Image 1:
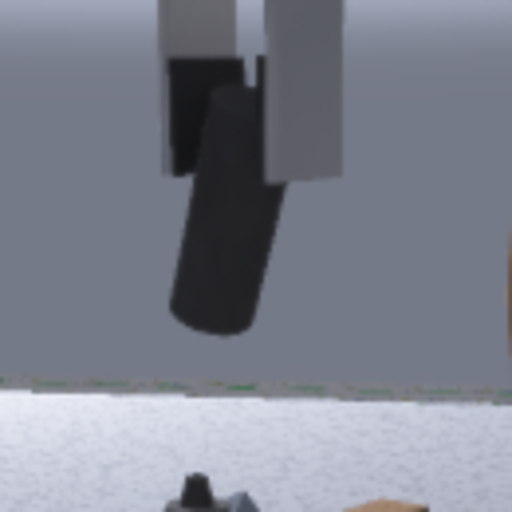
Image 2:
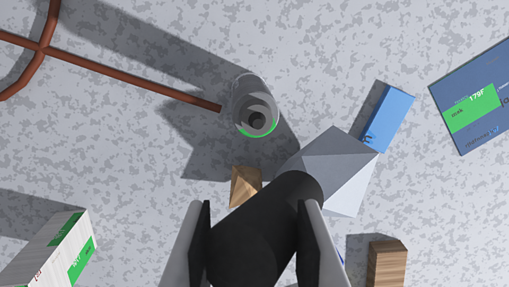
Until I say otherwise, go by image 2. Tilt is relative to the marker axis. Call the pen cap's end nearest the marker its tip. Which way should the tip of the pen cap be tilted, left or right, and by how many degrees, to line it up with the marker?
Left, 22 degrees
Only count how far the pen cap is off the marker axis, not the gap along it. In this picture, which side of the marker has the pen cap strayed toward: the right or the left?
It has strayed toward the right.
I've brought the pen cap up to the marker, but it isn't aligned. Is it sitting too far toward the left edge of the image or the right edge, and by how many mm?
The right edge, 5.0 mm
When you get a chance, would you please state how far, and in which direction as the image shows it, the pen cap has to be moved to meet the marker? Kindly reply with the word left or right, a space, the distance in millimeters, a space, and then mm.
left 5.0 mm
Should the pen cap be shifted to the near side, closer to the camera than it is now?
Yes
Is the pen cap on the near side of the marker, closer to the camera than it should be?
No
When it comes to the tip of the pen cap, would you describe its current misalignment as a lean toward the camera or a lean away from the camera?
Away
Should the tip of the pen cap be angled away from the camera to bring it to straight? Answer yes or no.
no
